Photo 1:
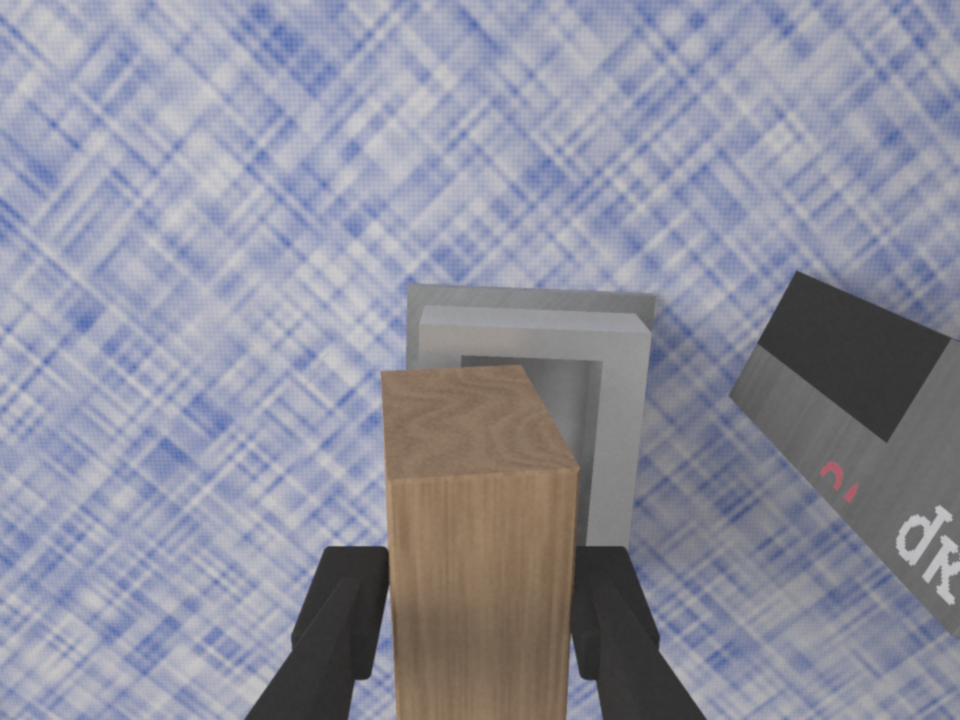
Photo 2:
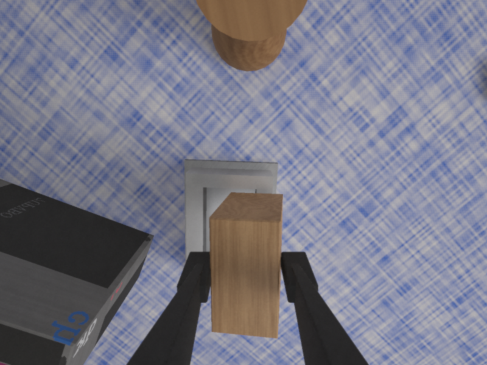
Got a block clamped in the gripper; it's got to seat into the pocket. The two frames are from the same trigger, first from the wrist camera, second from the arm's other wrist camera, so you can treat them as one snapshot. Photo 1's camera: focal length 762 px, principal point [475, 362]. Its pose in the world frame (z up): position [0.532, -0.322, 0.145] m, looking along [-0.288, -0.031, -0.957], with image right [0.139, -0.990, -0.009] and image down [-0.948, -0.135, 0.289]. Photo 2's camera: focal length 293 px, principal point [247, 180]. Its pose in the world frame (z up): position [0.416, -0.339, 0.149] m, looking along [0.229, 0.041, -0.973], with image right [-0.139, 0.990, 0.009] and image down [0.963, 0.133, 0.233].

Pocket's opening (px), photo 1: [524, 472]
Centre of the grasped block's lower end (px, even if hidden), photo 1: [452, 480]
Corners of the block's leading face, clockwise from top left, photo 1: [383, 372], [517, 366], [512, 575], [392, 584]
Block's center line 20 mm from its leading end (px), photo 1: [466, 542]
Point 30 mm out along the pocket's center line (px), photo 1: [535, 561]
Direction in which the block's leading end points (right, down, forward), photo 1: [-0.14, -0.33, 0.93]
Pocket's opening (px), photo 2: [228, 232]
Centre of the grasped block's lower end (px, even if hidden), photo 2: [256, 237]
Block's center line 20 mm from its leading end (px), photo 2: [251, 256]
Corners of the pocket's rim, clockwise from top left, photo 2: [203, 187], [256, 189], [252, 274], [202, 272]
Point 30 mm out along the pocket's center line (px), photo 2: [224, 264]
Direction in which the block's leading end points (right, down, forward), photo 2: [0.14, -0.18, 0.97]
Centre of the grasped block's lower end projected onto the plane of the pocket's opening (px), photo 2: [256, 233]
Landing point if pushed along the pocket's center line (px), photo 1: [453, 469]
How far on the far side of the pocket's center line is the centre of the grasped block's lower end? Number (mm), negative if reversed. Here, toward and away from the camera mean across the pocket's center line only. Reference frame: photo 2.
0.3
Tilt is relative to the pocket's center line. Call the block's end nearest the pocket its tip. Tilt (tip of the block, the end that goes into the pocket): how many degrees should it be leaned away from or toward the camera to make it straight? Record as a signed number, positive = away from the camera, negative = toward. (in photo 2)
-2.5°
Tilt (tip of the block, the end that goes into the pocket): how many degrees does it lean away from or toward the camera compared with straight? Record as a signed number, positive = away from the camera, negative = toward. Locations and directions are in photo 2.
2.5°
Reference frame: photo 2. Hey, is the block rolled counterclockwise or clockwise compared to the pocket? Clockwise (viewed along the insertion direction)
Counterclockwise
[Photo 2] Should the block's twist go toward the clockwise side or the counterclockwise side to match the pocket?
clockwise
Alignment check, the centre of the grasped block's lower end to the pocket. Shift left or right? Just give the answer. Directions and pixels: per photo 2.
Left
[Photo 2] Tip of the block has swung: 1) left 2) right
2
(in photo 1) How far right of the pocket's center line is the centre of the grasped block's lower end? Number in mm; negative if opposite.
-13.1
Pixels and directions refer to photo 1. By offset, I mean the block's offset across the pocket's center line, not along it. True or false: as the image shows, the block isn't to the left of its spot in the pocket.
False
